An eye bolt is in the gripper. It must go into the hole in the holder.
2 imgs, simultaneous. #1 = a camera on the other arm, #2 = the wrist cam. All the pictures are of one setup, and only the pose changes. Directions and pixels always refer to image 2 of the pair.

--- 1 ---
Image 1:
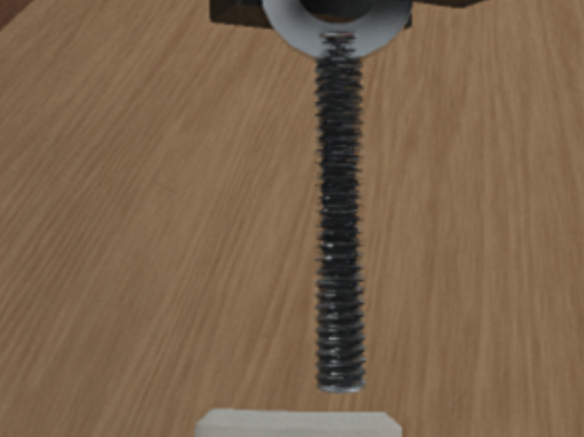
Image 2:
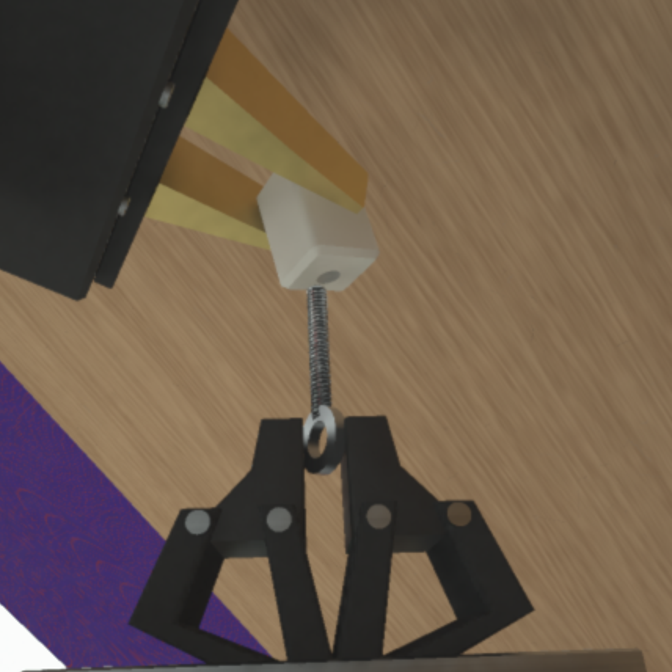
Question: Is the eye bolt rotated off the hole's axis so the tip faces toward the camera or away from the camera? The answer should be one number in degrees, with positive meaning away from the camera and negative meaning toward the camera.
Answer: 10

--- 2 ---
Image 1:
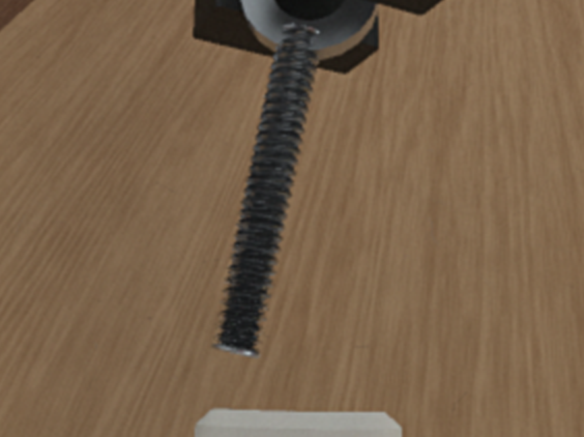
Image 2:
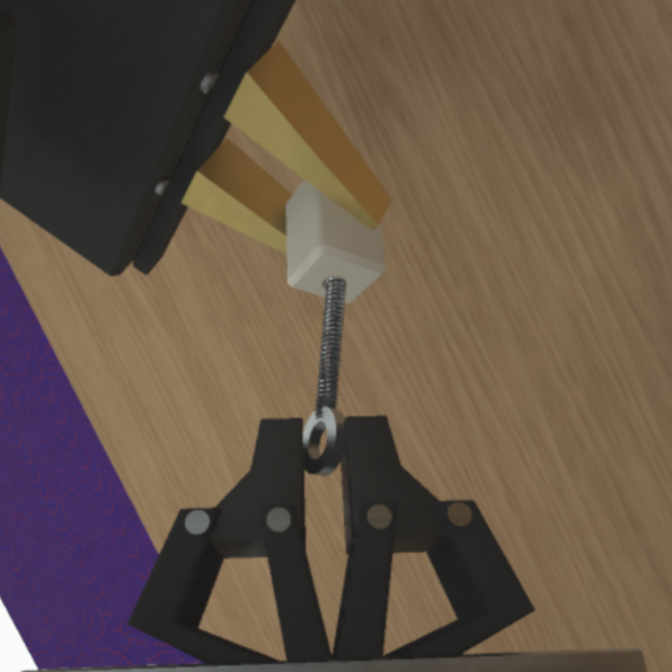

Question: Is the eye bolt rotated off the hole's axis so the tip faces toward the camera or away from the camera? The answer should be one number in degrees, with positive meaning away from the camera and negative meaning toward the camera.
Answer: -7
